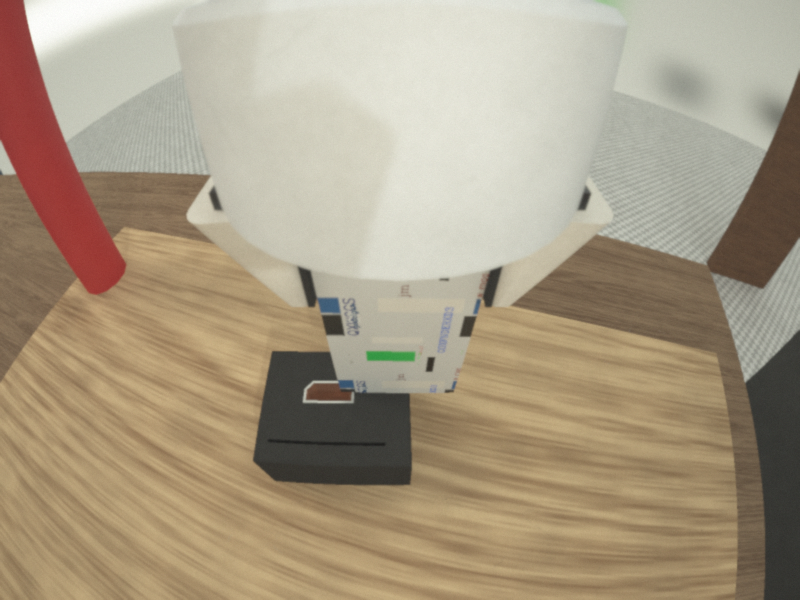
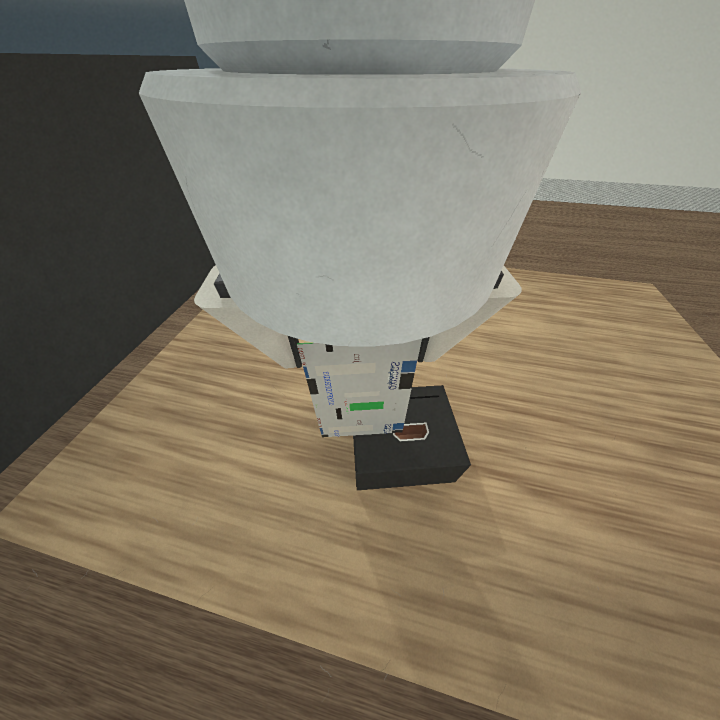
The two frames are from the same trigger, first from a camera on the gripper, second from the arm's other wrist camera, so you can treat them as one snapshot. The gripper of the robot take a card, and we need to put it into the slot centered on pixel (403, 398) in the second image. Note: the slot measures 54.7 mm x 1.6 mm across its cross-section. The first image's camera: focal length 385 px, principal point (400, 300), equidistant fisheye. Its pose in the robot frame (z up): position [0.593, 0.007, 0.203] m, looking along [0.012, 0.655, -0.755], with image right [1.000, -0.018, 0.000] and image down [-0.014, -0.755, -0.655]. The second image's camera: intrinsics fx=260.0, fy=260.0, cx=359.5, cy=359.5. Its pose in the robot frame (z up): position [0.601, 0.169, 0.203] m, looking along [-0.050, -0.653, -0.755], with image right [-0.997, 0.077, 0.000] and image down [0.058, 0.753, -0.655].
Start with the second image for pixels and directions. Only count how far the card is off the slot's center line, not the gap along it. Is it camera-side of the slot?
Yes.
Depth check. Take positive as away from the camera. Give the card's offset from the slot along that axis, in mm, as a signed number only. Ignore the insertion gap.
-33.8
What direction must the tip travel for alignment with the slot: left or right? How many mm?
right, 25.2 mm
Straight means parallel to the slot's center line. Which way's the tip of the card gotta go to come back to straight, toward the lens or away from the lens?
Away
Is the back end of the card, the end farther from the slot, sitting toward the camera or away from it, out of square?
Away from it
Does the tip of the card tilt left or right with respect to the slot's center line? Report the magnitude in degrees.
right, 1°
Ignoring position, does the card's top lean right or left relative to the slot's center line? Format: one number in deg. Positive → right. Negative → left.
-1
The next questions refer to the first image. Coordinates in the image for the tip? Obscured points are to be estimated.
(397, 392)
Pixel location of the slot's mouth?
(324, 443)
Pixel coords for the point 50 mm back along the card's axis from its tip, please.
(398, 334)
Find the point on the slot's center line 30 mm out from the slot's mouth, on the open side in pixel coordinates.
(311, 417)
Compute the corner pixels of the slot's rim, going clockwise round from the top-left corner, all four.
(269, 439), (383, 442), (383, 445), (268, 442)
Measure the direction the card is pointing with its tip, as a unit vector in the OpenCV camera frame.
[-0.02, 0.63, 0.78]
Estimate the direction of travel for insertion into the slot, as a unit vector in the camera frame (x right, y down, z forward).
[0.00, 0.66, 0.76]
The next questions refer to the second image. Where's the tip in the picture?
(362, 434)
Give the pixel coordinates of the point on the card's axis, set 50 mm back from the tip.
(361, 390)
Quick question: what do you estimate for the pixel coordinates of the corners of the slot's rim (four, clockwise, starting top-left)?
(367, 400), (438, 395), (438, 397), (368, 401)
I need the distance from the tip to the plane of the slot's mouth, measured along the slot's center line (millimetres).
0.6 mm
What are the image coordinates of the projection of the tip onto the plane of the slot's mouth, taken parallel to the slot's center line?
(362, 434)
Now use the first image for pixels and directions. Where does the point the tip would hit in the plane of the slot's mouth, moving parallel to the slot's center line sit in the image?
(397, 392)
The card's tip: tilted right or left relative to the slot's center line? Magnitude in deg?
0°
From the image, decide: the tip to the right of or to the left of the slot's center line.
right
